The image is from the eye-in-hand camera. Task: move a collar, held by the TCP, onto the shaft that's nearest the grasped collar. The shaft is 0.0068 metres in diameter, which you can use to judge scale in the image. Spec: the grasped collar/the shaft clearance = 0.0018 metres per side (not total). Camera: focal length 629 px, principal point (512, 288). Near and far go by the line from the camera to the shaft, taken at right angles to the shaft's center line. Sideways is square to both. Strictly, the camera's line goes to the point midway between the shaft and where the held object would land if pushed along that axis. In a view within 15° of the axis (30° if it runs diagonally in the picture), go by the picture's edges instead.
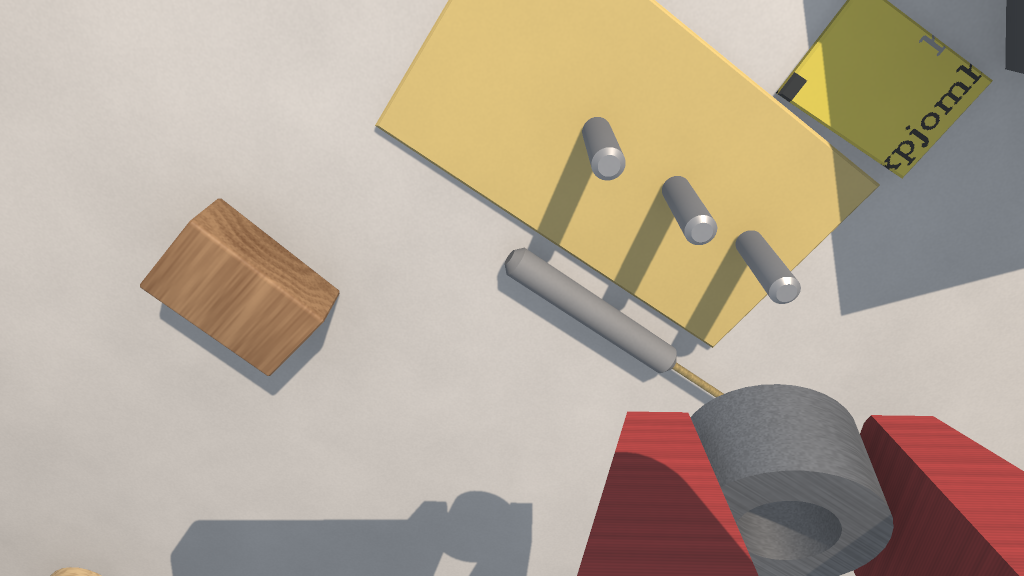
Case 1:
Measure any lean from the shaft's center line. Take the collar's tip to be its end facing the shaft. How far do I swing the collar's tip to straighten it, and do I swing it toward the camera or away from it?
3.5°, away from the camera
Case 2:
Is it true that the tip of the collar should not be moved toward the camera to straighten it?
Yes
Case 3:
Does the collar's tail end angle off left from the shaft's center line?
yes
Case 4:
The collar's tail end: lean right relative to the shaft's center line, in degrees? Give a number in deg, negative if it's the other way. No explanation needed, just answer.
-9.6
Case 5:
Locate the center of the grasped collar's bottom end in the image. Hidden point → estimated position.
(765, 442)
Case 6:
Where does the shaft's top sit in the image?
(702, 232)
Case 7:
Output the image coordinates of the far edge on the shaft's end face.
(706, 240)
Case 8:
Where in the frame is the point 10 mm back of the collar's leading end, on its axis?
(783, 516)
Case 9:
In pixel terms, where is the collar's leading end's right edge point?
(853, 419)
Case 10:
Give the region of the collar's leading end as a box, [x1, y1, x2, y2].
[680, 382, 857, 493]
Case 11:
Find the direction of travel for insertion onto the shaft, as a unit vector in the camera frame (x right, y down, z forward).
[0.03, -0.47, 0.88]
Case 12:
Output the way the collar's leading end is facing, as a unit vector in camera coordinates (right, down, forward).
[0.14, -0.59, 0.80]
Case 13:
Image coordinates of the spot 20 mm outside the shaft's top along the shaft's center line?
(729, 277)
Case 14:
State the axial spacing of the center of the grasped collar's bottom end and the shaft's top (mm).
62.7
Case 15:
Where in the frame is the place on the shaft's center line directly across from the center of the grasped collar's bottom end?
(829, 443)
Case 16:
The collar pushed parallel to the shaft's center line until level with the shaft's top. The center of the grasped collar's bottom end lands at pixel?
(665, 232)
